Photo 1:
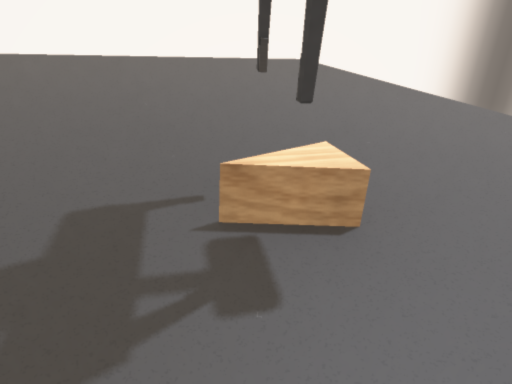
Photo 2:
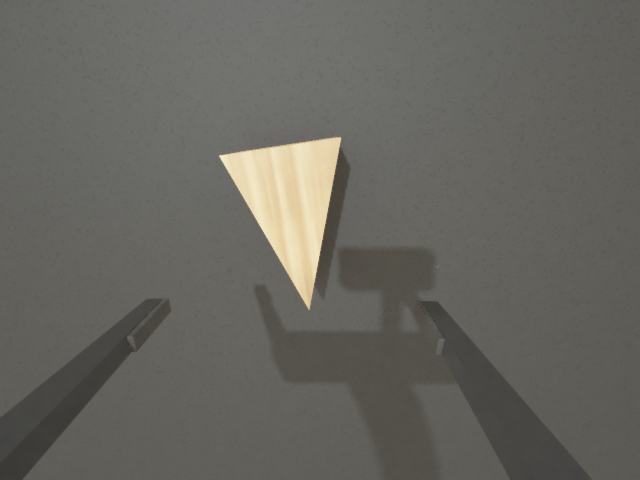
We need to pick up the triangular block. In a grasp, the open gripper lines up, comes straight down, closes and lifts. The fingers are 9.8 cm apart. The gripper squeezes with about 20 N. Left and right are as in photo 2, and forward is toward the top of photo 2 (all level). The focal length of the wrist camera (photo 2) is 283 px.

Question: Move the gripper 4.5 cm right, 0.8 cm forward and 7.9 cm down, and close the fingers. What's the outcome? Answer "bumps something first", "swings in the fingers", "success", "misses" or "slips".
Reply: bumps something first

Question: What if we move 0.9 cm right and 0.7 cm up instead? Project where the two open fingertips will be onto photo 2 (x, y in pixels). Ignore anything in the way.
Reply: (186, 314) and (444, 316)

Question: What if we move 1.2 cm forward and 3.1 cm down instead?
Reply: (197, 248) and (397, 250)
